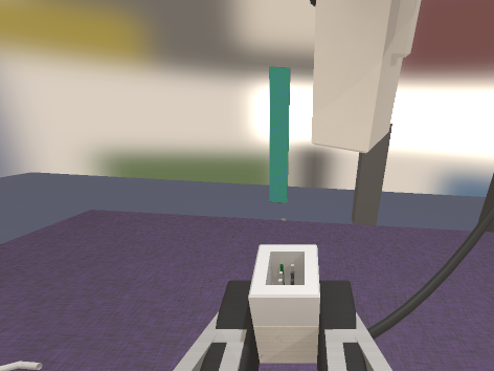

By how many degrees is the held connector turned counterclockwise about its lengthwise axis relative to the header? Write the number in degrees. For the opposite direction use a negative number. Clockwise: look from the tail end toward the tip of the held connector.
-27
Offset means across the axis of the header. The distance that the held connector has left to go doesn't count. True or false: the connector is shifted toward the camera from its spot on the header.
True
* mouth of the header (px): (286, 267)
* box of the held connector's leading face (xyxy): [311, 127, 388, 154]
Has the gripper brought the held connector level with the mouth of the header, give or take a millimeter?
no
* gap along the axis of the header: 0.0289 m
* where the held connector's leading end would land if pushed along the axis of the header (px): (337, 288)
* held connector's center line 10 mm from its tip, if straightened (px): (361, 49)
